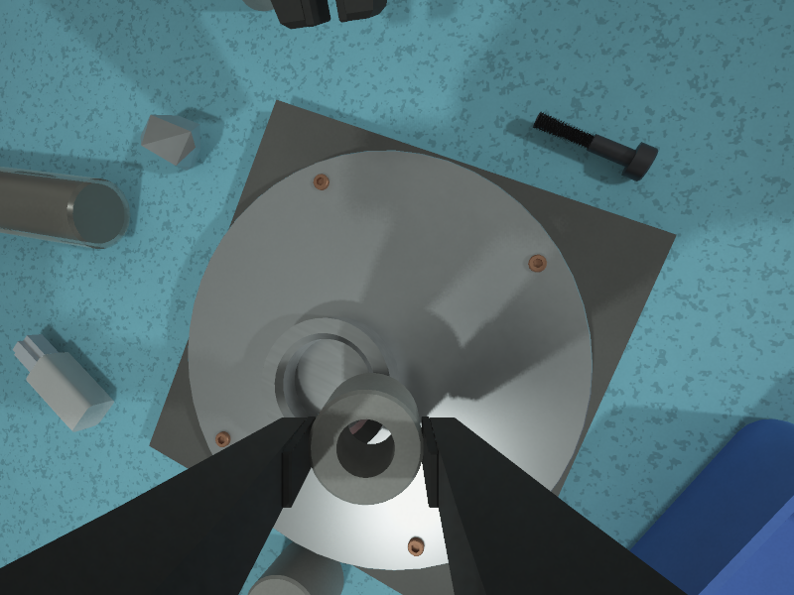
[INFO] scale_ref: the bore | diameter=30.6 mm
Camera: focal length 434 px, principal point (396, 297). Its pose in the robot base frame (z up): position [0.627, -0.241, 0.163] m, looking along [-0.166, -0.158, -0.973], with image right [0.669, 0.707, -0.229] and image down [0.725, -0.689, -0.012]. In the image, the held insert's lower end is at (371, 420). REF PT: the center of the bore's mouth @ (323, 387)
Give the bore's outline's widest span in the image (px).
97 px
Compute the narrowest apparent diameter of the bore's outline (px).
88 px
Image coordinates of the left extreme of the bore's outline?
(280, 385)
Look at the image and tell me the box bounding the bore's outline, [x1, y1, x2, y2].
[280, 339, 369, 435]
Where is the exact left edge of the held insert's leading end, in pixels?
(324, 420)
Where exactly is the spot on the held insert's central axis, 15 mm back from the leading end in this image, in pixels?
(368, 436)
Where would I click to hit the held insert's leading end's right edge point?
(418, 420)
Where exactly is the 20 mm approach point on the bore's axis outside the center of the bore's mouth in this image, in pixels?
(295, 401)
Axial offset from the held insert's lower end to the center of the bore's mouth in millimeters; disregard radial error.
3 mm
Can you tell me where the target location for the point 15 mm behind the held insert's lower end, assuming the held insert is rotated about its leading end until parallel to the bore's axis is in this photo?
(355, 434)
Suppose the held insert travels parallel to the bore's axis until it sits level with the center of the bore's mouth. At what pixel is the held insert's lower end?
(374, 417)
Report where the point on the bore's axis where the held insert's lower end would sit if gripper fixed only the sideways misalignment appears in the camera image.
(319, 389)
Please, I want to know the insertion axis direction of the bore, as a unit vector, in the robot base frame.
[0.00, 0.00, -1.00]
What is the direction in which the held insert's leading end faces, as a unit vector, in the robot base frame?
[-0.17, -0.16, -0.97]
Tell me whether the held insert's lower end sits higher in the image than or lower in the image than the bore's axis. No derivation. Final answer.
Lower
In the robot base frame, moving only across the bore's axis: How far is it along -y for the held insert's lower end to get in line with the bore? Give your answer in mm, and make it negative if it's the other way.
6
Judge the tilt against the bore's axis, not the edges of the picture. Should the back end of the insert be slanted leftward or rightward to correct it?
It should be slanted leftward.
